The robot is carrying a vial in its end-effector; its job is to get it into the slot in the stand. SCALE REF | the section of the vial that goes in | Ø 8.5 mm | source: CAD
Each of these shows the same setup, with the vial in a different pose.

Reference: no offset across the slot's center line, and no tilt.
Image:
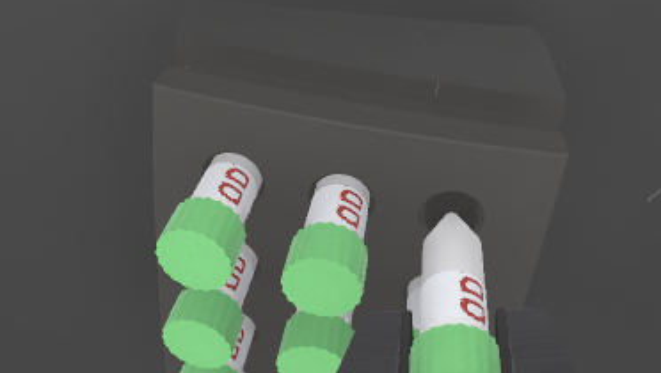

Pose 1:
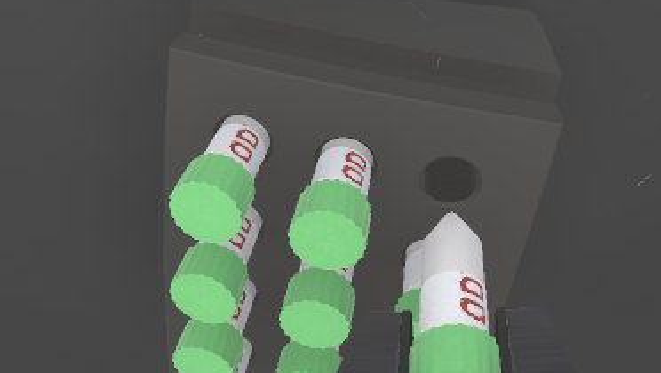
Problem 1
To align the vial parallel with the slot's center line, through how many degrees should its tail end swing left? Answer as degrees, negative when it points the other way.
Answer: 0
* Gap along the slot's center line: 7.1 mm

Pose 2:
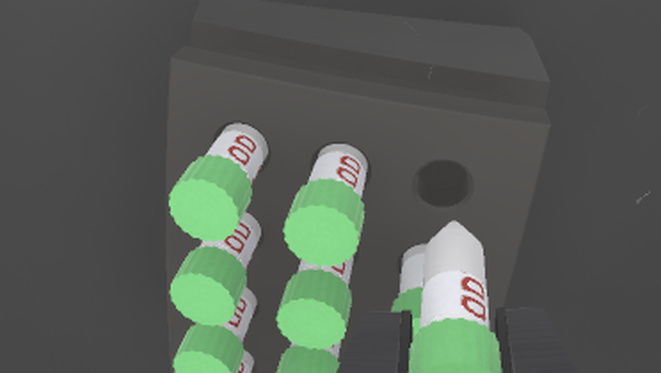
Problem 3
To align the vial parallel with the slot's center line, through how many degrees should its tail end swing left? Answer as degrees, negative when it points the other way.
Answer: -1
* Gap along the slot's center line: 9.1 mm
